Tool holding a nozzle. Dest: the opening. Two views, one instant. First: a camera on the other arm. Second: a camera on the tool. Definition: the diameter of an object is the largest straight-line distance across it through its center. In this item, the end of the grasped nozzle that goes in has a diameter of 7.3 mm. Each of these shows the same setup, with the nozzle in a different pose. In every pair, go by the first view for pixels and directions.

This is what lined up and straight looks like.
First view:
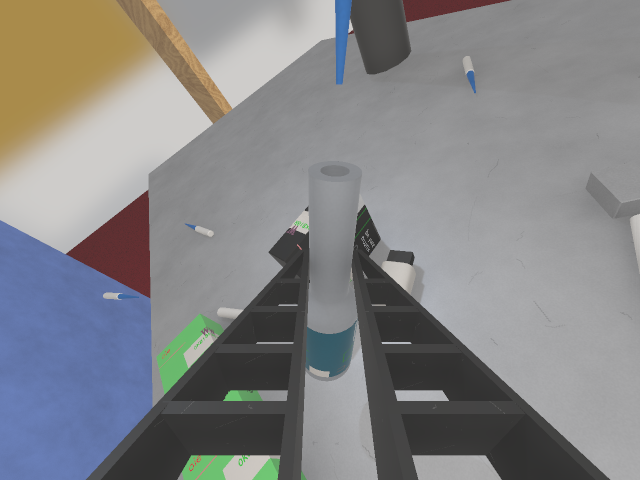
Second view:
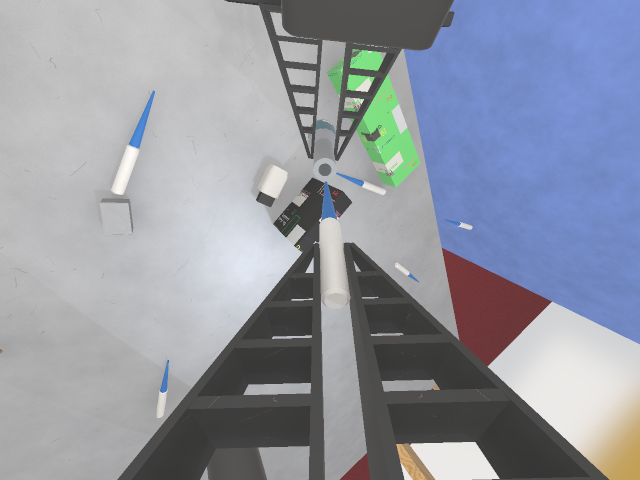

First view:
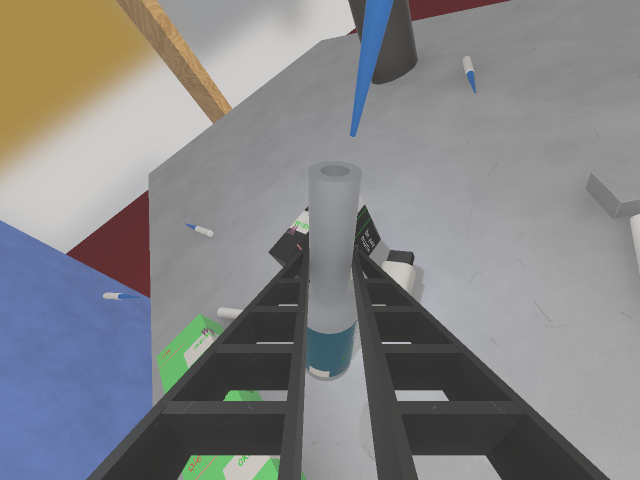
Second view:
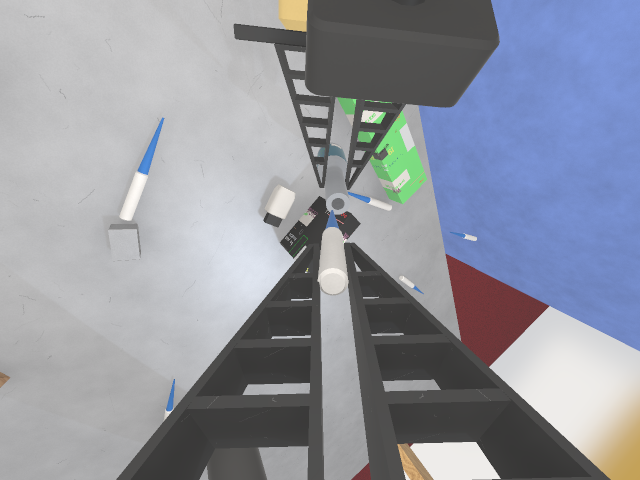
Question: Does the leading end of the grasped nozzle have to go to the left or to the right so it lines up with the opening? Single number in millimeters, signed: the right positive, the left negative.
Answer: -4.0
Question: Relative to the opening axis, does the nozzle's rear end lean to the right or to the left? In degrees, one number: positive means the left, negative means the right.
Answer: -6
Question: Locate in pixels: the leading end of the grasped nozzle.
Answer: (352,135)
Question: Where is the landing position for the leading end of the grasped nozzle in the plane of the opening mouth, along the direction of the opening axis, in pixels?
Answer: (349,170)

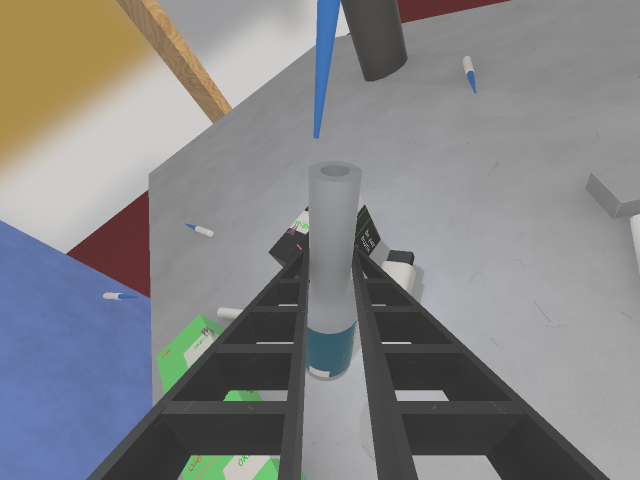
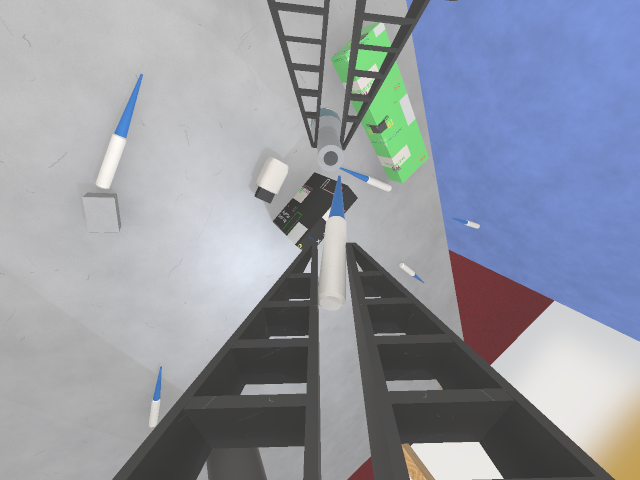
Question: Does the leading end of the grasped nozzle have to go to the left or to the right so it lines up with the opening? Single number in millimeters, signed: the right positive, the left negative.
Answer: 5.4
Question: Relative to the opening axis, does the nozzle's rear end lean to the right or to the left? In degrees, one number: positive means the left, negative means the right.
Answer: -5
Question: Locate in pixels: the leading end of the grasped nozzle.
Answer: (316,138)
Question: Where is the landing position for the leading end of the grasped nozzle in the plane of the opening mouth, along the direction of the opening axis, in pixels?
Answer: (316,160)

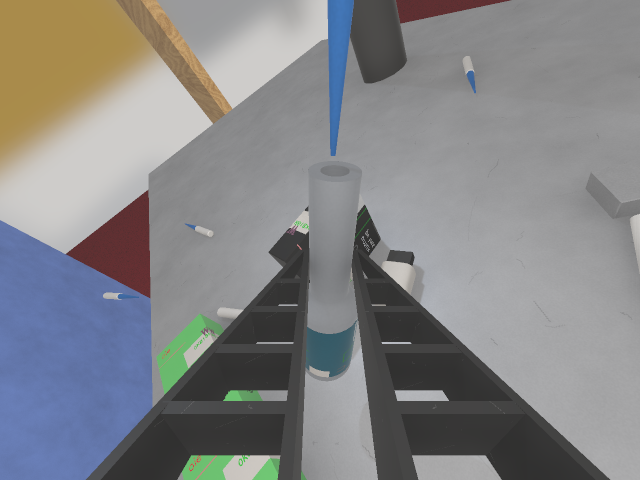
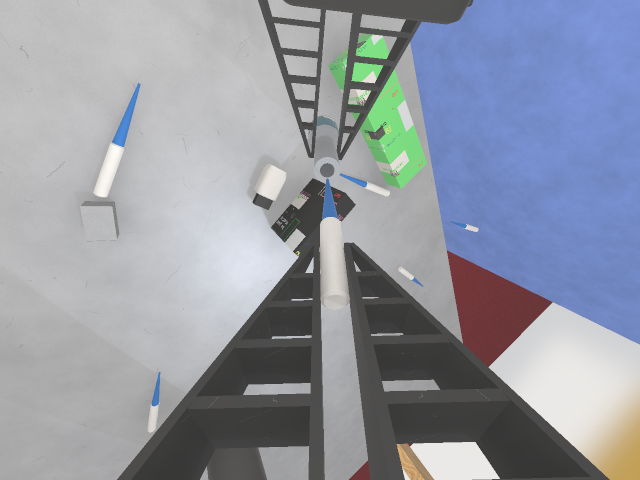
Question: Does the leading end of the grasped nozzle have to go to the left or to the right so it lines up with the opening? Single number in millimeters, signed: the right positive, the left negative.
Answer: 0.8
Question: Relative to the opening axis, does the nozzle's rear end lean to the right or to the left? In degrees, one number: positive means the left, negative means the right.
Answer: 0
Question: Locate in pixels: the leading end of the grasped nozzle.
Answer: (332,155)
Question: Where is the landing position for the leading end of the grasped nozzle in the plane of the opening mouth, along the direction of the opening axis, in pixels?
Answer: (332,164)
